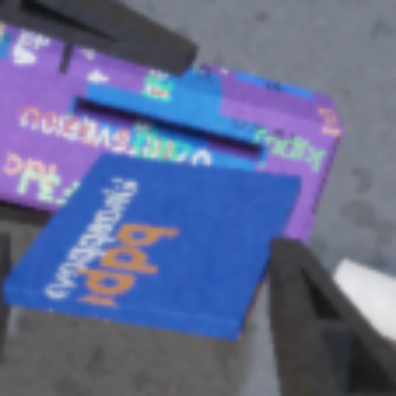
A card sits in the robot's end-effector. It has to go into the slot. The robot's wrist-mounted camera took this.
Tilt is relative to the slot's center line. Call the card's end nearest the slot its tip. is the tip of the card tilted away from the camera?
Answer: no
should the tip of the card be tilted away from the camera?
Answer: yes
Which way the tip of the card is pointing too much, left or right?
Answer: It points too much to the right.
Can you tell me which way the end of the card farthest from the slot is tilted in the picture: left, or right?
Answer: Left
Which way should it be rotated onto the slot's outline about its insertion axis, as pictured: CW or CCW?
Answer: CW
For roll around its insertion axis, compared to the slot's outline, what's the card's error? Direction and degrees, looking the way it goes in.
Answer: Counterclockwise 14°
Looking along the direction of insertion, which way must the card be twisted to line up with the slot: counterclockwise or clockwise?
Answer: clockwise
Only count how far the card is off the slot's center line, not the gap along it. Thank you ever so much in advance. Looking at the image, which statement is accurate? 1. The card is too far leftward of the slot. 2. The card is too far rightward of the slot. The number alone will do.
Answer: 2
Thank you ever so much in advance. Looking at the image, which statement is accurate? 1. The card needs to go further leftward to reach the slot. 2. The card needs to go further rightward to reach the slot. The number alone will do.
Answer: 1
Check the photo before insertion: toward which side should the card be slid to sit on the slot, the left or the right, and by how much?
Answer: The left, 4 mm
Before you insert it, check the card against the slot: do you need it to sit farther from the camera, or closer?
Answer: Closer
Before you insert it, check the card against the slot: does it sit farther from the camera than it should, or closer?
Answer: Farther
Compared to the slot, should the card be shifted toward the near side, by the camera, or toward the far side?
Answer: Toward the near side, 1 mm.
